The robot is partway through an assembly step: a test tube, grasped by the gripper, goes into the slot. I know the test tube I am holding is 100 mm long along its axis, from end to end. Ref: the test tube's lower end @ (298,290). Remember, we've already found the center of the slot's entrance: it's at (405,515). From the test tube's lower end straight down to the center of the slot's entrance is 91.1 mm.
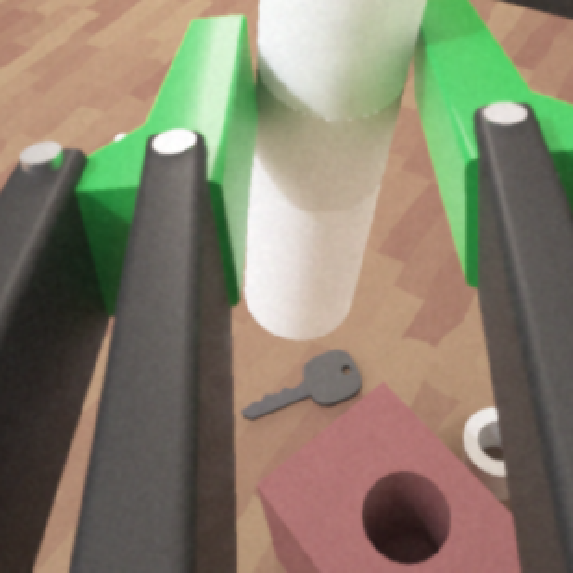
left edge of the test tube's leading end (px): (250,291)
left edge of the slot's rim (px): (362,519)
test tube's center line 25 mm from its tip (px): (307,230)
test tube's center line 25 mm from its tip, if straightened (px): (287,217)

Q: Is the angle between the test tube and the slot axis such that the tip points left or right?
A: left

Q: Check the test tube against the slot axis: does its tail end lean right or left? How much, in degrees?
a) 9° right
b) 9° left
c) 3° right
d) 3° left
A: a

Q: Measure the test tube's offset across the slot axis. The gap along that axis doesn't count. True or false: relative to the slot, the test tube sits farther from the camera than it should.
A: True

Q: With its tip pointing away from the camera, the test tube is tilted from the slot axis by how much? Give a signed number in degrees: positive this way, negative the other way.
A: 8
